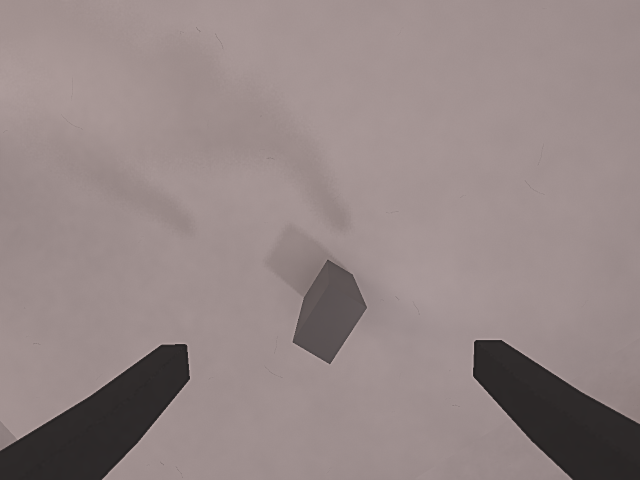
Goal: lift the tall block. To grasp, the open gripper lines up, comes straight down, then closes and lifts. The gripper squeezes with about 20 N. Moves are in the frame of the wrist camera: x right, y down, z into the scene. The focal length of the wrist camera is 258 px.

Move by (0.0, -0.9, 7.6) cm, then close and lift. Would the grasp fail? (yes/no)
no
